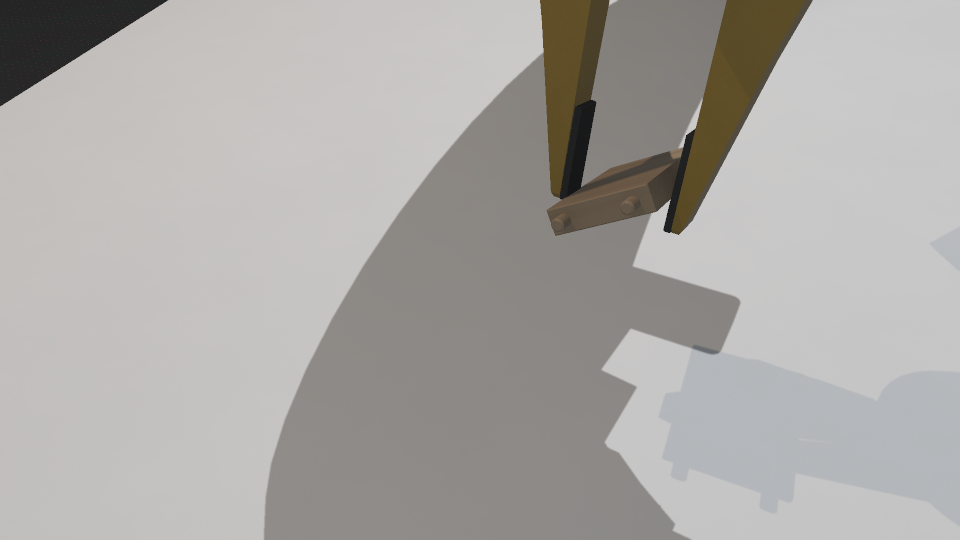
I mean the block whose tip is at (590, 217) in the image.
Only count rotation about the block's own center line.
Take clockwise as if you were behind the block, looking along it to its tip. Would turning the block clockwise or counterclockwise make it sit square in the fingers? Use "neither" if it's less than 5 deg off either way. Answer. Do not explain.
counterclockwise
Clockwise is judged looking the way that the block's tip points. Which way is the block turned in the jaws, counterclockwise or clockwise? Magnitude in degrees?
clockwise, 31 deg
